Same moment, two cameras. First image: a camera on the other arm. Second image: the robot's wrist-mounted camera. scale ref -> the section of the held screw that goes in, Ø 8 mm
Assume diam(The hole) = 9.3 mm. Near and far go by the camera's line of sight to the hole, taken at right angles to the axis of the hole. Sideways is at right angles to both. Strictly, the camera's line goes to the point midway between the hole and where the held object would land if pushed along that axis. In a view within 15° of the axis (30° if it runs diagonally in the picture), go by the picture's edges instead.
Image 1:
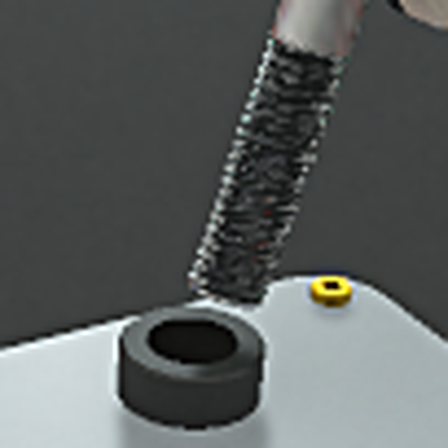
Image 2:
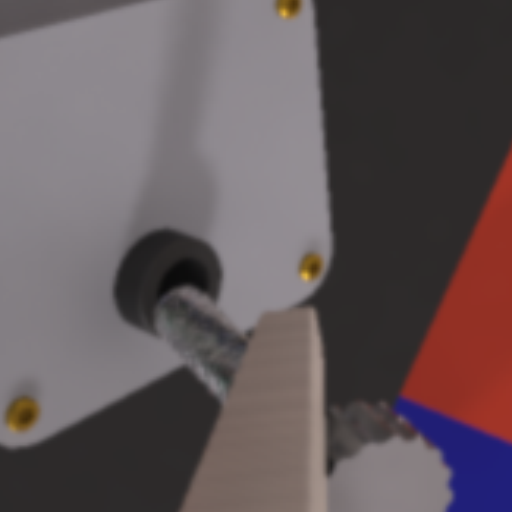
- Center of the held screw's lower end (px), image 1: (225, 293)
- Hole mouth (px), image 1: (192, 340)
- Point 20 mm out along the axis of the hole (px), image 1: (205, 160)
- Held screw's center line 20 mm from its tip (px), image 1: (289, 104)
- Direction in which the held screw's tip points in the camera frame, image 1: [-0.24, 0.88, 0.42]
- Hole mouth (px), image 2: (183, 289)
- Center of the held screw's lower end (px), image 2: (181, 312)
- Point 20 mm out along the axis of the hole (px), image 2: (282, 330)
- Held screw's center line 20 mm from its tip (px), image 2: (243, 379)
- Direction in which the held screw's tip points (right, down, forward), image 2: [-0.56, -0.31, 0.77]
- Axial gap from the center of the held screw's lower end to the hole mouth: 4.2 mm
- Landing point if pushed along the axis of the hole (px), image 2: (161, 304)
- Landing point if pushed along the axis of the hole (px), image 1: (222, 329)
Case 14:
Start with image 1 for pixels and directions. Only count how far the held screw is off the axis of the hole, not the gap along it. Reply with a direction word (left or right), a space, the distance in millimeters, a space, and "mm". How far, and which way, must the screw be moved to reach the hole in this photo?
left 3.0 mm
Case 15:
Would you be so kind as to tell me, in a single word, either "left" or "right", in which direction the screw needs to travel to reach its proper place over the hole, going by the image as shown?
left
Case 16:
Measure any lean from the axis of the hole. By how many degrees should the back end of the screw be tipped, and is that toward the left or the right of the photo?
13.2°, toward the left.
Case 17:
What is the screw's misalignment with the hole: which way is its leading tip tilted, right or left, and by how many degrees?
Left, 13.2 degrees
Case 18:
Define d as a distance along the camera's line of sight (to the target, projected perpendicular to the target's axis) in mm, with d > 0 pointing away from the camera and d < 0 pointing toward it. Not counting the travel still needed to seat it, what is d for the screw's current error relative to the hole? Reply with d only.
2.6
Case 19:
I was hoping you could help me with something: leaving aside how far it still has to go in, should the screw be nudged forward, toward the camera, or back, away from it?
forward
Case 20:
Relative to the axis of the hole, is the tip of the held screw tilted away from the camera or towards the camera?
Towards
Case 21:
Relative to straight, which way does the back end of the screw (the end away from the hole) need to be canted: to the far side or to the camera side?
Camera side
